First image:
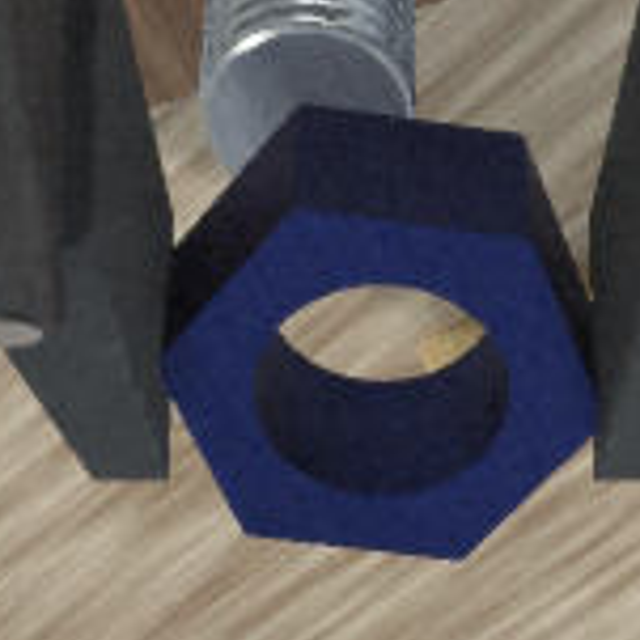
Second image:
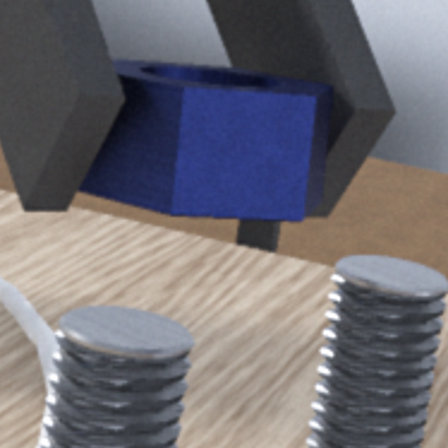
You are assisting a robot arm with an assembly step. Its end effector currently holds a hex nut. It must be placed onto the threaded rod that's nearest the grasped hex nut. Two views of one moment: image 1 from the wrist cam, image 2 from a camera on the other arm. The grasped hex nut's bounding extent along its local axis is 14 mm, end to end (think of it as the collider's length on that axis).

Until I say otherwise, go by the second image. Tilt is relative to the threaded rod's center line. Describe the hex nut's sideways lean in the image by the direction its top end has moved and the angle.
Left, 2°
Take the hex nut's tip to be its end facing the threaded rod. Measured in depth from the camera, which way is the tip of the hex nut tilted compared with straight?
Toward the camera
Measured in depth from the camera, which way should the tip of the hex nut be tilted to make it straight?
Away from the camera
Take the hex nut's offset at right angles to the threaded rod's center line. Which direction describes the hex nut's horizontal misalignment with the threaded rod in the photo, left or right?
Right
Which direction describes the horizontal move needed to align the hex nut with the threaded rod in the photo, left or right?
Left
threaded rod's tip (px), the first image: (306, 119)
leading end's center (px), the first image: (382, 280)
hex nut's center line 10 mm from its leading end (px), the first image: (382, 363)
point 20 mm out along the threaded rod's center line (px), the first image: (300, 289)
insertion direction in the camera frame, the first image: [0.00, -0.70, 0.72]
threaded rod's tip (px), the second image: (126, 326)
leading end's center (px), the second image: (199, 197)
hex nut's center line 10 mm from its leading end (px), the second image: (208, 108)
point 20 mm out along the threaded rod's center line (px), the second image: (151, 153)
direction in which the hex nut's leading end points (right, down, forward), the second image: [-0.10, 0.99, 0.06]
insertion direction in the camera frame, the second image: [-0.14, 0.98, 0.14]
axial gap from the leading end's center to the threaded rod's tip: 15.8 mm
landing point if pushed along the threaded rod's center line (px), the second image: (179, 333)
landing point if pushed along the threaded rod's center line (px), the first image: (382, 148)
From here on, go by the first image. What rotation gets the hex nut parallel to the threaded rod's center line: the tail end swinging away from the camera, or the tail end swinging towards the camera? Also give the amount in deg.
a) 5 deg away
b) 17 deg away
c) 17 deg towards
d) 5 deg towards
a
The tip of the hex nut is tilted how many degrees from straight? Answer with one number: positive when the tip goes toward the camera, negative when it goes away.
-5°
